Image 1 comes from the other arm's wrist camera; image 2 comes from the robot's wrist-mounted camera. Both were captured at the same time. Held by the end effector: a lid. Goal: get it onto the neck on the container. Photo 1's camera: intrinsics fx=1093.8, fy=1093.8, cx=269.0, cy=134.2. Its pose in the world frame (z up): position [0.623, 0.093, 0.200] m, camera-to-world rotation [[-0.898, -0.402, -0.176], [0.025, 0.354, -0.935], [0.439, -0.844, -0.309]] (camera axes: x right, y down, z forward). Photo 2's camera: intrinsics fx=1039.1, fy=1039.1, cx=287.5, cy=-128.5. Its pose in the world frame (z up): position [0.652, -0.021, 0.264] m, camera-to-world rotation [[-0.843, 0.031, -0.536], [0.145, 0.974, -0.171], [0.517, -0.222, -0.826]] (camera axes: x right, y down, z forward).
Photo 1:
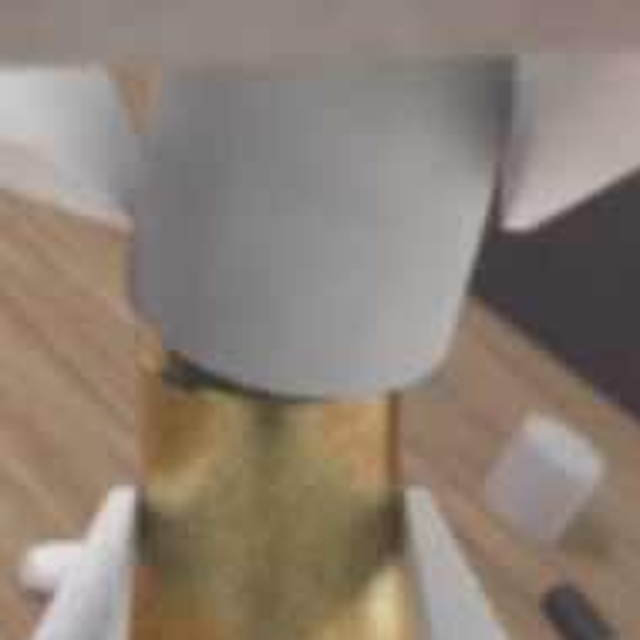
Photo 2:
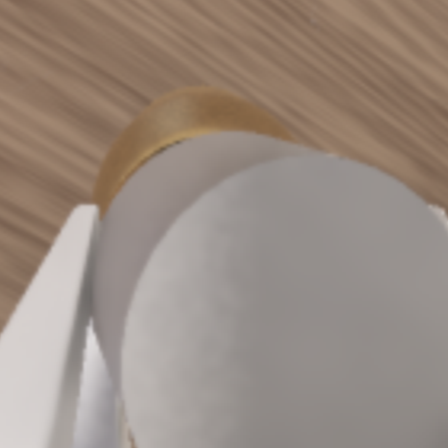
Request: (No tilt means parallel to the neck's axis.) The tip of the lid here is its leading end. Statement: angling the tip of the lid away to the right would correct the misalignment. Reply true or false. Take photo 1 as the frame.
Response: true
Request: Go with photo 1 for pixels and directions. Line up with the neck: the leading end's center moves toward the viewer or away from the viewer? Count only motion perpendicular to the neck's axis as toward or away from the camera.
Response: Away
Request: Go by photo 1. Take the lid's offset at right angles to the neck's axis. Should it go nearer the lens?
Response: No
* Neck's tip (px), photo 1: [269, 323]
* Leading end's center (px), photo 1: [287, 297]
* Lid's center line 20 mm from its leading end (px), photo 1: [329, 103]
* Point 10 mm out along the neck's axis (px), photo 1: [269, 230]
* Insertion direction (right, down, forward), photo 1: [0.00, 0.94, 0.35]
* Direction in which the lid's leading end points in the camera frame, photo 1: [-0.18, 0.91, 0.38]
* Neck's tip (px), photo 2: [210, 252]
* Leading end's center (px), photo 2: [228, 274]
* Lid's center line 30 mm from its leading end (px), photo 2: [305, 345]
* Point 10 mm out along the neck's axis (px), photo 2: [212, 269]
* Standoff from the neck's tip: 3.9 mm
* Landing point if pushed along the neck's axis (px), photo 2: [226, 267]
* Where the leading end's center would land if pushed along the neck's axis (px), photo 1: [287, 333]
